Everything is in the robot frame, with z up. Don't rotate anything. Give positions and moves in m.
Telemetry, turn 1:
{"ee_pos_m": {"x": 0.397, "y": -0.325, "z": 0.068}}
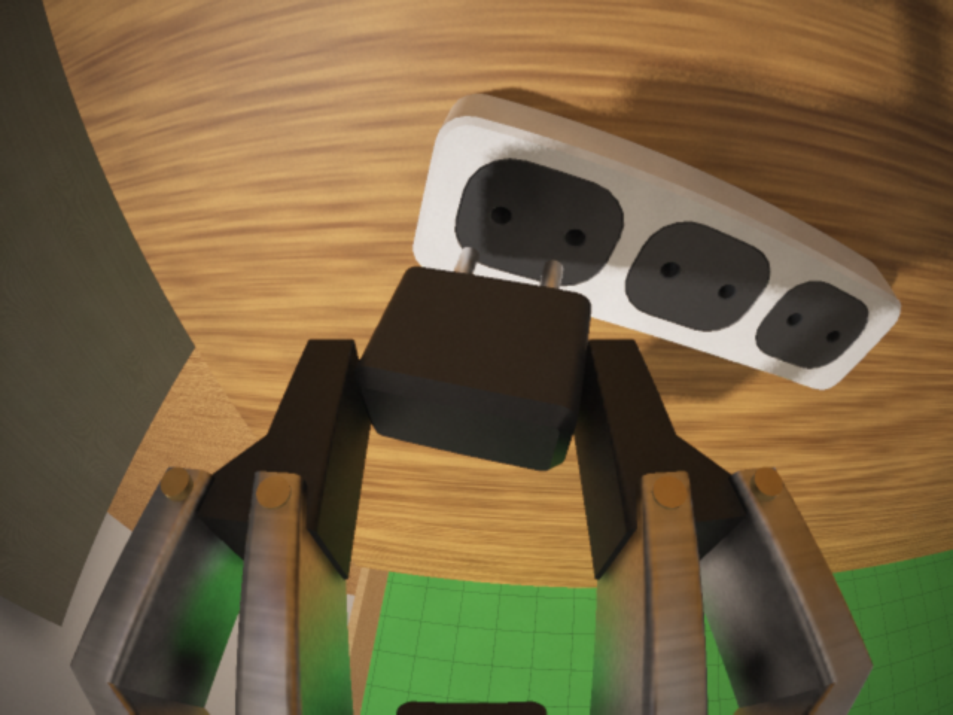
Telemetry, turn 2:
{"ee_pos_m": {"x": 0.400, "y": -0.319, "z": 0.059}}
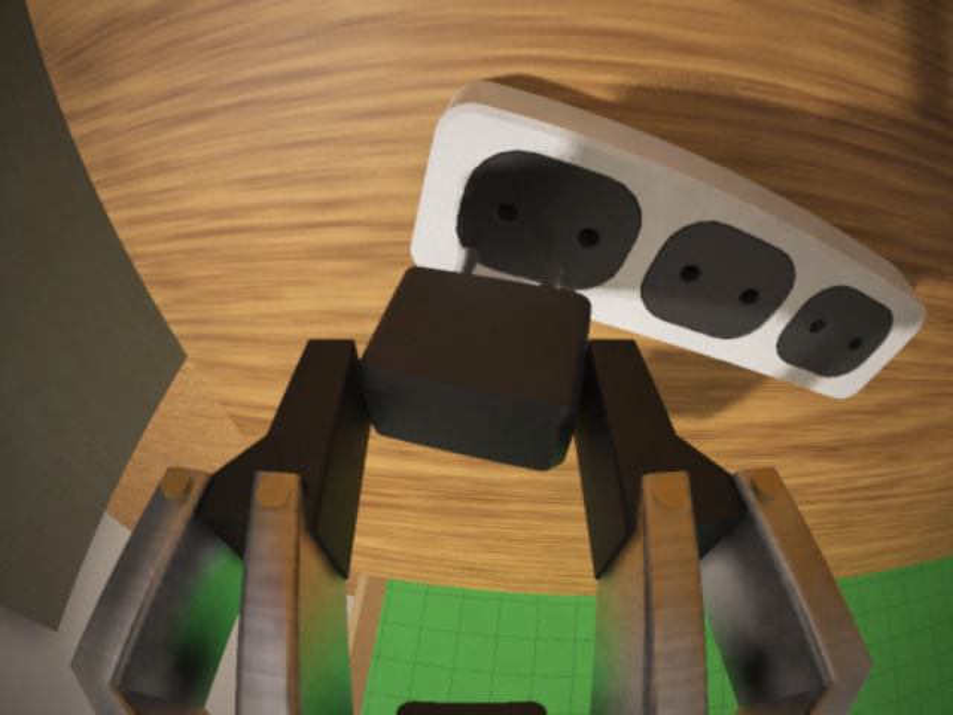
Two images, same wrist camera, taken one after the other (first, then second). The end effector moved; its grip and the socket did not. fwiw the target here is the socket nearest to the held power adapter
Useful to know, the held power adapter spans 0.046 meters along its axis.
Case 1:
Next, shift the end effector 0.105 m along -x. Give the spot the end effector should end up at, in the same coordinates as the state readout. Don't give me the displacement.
{"x": 0.295, "y": -0.319, "z": 0.059}

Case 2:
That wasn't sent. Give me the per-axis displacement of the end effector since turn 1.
{"x": 0.003, "y": 0.006, "z": -0.009}
